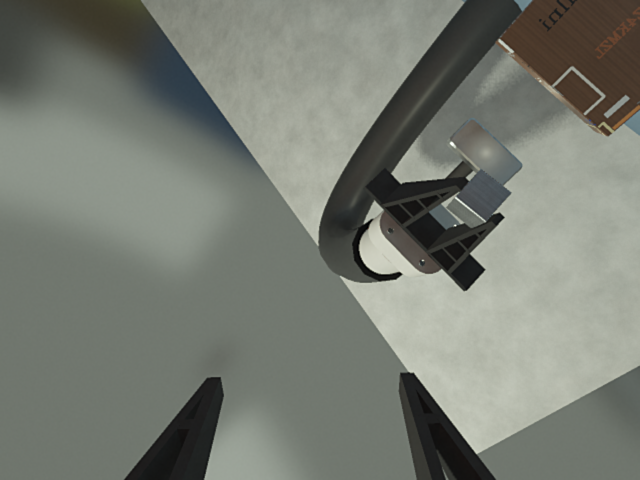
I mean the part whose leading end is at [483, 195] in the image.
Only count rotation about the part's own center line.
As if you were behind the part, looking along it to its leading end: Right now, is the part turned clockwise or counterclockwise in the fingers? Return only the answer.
clockwise

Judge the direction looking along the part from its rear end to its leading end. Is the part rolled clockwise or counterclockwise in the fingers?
clockwise

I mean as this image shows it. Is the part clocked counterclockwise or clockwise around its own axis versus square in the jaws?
counterclockwise

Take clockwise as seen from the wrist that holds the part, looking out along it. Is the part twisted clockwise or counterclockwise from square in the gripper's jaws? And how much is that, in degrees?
4.9 deg clockwise
